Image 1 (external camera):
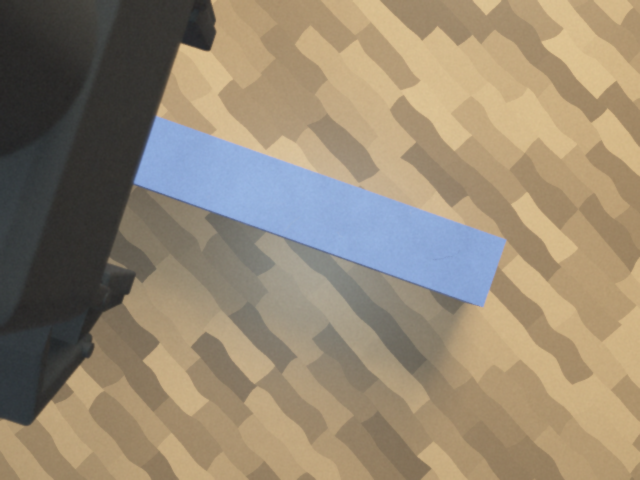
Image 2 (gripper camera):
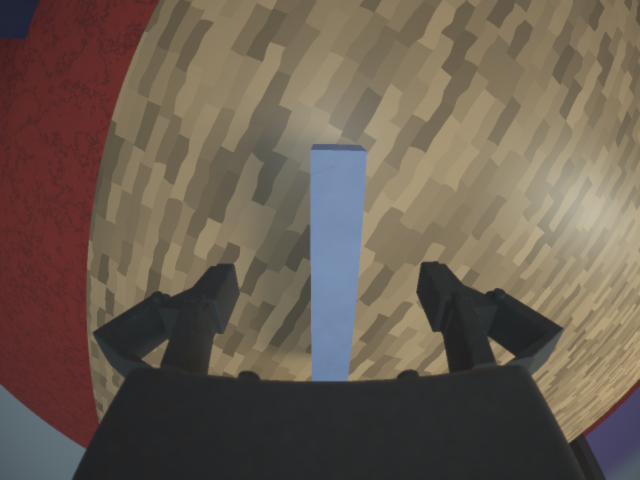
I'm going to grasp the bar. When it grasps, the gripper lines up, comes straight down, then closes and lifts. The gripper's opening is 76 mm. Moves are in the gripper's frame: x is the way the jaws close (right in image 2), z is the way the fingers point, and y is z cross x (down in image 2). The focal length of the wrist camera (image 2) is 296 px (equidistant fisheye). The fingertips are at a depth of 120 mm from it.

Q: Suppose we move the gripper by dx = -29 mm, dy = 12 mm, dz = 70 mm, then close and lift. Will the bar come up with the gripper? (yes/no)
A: no

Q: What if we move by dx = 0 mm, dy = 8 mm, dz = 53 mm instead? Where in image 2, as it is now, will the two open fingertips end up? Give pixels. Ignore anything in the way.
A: (263, 243) and (392, 241)

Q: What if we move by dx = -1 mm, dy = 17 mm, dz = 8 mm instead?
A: (245, 300) and (406, 299)

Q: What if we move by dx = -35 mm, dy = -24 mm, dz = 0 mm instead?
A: (154, 229) and (335, 225)

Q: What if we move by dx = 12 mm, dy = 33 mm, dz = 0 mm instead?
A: (273, 337) and (430, 333)

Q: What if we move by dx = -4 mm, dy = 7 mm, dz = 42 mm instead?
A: (252, 250) and (390, 248)

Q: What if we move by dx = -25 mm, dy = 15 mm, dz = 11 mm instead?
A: (200, 291) and (355, 293)

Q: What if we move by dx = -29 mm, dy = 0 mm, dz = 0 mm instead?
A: (177, 277) and (349, 279)

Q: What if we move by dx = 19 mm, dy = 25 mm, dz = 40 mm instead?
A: (294, 278) and (424, 276)
